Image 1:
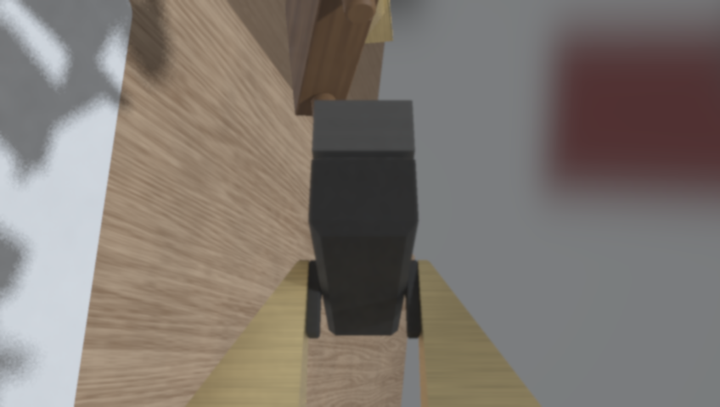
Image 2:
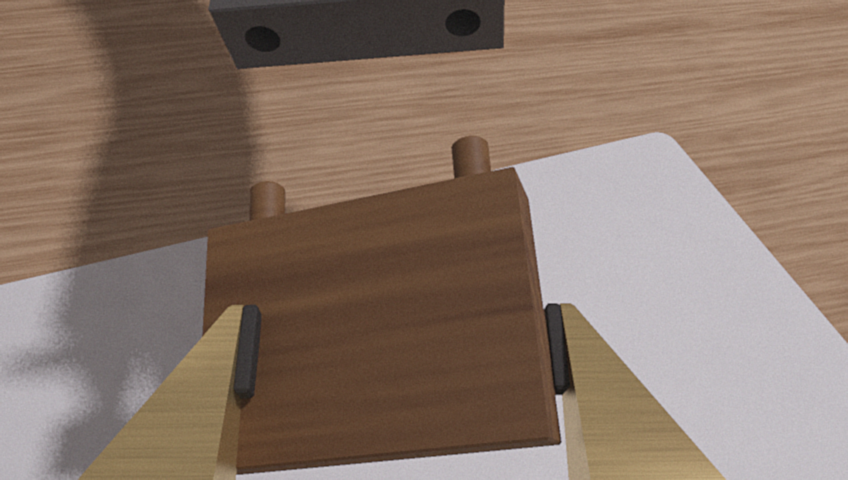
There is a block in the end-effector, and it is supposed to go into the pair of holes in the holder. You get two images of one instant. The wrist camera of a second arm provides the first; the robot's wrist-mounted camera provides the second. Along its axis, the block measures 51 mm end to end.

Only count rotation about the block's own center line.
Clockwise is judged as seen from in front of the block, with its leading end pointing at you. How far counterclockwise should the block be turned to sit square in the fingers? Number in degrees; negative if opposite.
20

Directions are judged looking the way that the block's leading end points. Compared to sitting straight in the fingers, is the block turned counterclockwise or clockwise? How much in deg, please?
counterclockwise, 20°

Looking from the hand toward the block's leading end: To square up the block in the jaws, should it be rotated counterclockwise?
no
